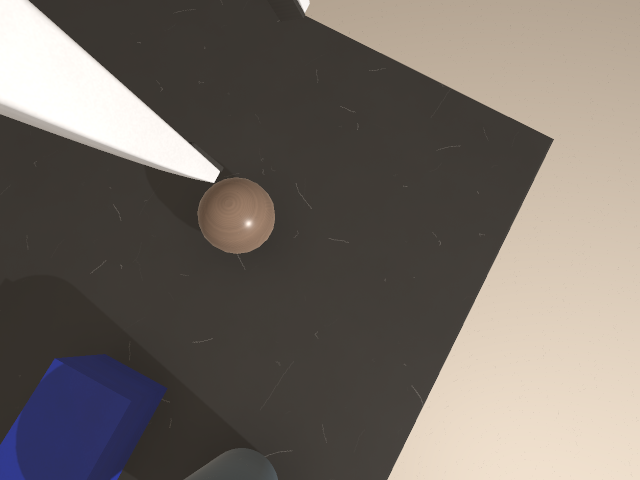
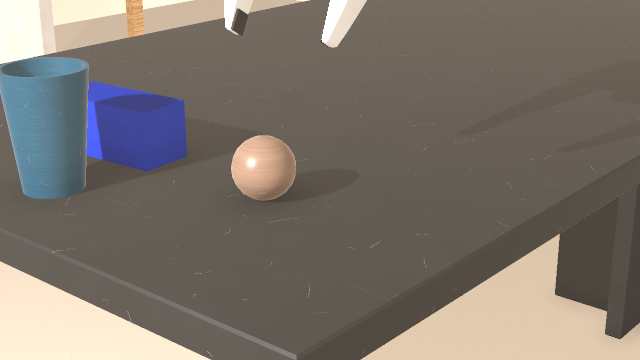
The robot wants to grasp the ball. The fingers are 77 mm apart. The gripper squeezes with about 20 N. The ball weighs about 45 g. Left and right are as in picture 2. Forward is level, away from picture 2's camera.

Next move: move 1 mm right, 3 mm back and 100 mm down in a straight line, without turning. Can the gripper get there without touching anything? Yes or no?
No
